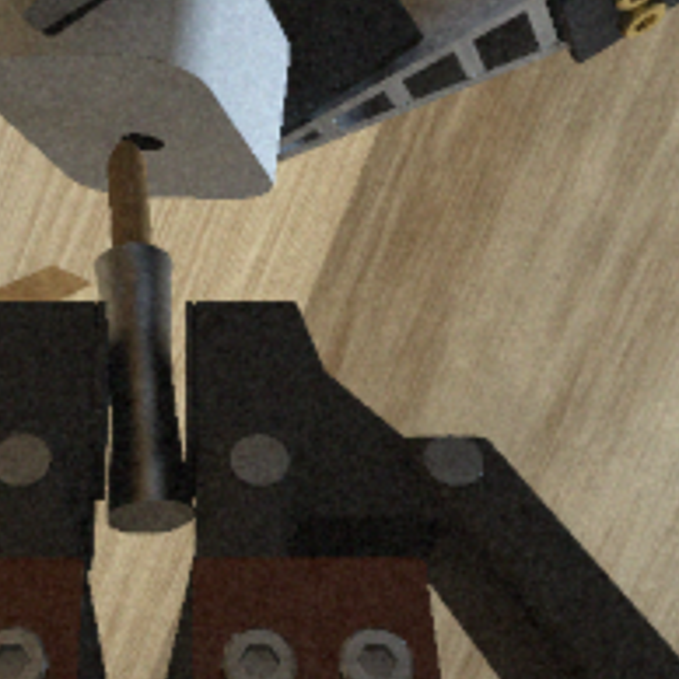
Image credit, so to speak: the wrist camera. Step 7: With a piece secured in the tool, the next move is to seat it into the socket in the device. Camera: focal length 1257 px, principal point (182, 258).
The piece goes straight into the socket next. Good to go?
Not yet. Swing the piece's back end 10° left and 19° away from the camera, pivoting on its tip. Shift the piece 1.7 mm right and 0.9 mm toward the camera. Then guide it straight in.
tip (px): (125, 146)
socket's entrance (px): (142, 142)
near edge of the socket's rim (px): (143, 134)
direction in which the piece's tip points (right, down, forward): [-0.08, -0.83, 0.55]

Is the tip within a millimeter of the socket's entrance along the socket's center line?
yes
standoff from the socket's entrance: 0.4 mm
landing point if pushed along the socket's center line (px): (126, 142)
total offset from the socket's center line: 1.9 mm
